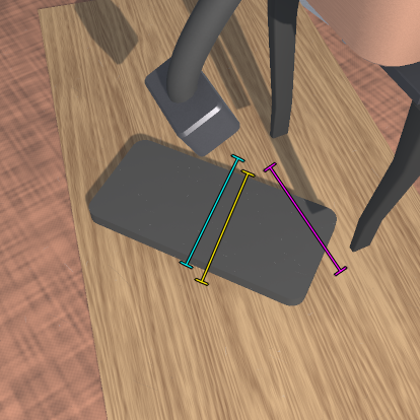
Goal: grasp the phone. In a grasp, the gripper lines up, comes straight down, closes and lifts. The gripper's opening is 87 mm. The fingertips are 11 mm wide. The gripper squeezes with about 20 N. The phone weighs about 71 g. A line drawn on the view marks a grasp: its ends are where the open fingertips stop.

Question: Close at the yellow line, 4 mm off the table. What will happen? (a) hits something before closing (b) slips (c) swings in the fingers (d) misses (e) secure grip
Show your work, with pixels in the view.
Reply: Open fingertips: (201, 281) and (248, 173)
Way in: clear.
The fingers overlap it by 5 mm from their tips.
Width at the pads: 70 mm
Once gripped, the pads press on it about 5° from head-on.
Weight: about 71 g
Center of mass: (212, 215), 11 mm horizontally from the middle of where it's gripped
The pads can hold that.
Answer: e
